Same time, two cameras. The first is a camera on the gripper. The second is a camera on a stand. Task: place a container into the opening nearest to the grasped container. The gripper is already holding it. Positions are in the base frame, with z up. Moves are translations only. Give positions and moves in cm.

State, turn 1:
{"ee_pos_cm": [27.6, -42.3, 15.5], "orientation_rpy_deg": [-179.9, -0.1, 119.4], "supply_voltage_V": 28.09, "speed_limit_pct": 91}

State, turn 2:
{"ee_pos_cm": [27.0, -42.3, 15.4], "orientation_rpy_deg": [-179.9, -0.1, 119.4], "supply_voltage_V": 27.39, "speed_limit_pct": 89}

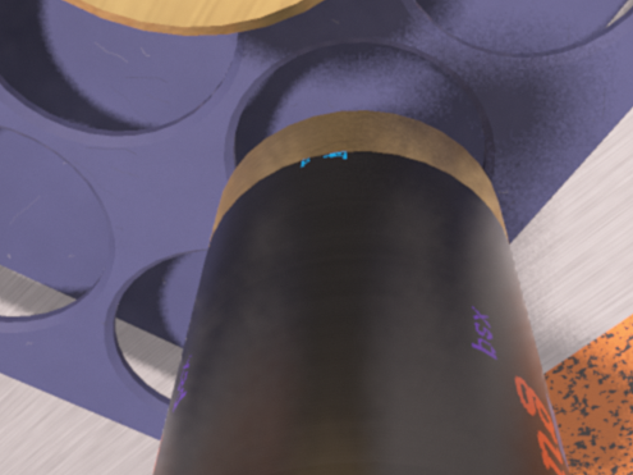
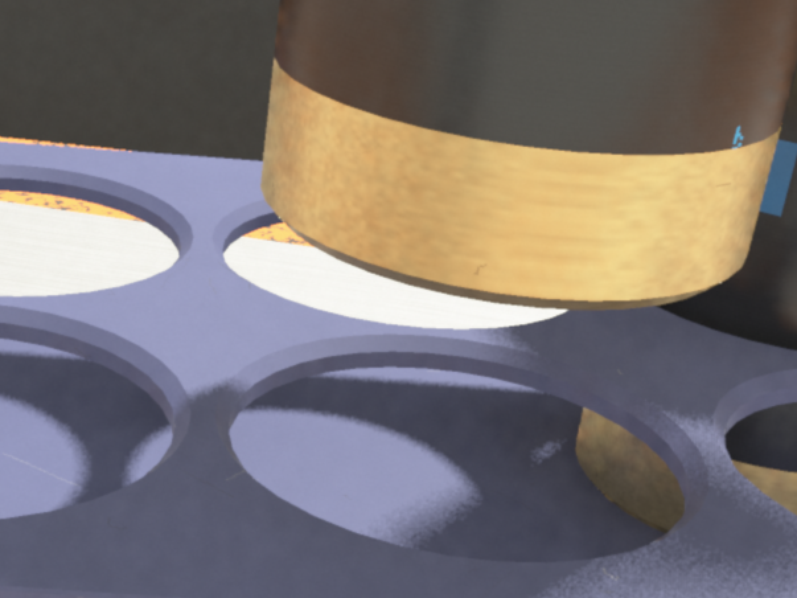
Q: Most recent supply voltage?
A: 27.39 V
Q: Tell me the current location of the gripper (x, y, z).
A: [27.0, -42.3, 15.4]
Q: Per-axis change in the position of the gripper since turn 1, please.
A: [-0.6, 0.0, -0.1]
